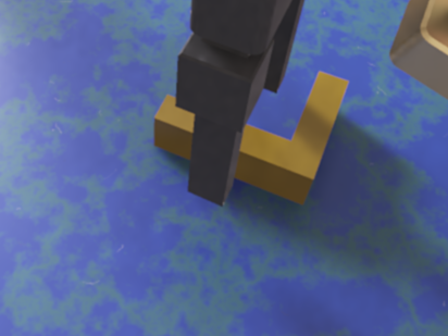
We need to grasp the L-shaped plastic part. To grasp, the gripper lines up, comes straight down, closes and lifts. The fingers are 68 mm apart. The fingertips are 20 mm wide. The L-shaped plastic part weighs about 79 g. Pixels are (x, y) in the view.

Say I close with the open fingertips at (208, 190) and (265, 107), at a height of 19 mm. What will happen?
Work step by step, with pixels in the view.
Way in: clear.
The fingers overlap it by 11 mm from their tips.
Width at the pads: 21 mm
Once gripped, the pads press on it head-on.
Weight: about 79 g
Center of mass: (264, 139), 18 mm horizontally from the middle of where it's gripped
The pads can hold that.
Answer: It's held firmly, and lifts cleanly.
